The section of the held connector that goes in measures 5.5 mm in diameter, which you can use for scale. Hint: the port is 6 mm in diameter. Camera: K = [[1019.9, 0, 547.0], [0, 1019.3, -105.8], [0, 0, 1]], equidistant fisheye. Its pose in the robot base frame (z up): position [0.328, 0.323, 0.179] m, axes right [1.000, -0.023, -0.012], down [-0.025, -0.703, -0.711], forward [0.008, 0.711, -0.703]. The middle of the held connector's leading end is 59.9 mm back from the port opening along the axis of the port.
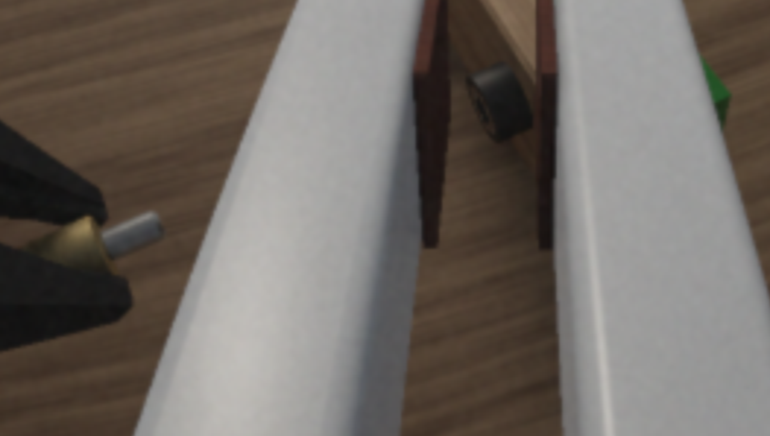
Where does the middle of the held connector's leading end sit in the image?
(161, 223)
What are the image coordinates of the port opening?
(482, 109)
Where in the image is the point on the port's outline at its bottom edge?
(489, 124)
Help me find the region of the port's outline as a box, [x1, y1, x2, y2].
[475, 94, 489, 124]
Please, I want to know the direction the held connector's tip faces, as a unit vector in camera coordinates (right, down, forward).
[0.85, -0.36, 0.39]
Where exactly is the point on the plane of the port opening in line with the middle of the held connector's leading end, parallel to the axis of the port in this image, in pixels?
(479, 92)
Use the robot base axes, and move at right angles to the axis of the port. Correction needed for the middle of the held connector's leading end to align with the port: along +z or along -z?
-z
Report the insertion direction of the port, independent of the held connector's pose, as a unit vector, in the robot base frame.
[0.89, 0.45, 0.00]
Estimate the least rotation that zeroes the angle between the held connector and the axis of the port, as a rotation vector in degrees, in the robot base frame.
[1, -1, -3]
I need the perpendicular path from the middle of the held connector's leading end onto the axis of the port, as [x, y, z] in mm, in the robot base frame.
[0.2, -0.3, -5.2]
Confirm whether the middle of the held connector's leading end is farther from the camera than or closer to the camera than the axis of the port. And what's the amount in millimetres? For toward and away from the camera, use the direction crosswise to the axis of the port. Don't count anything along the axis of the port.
Unclear from this view: somewhere between 8 mm closer and 4 mm farther. I'd look again from closer, or from another side.
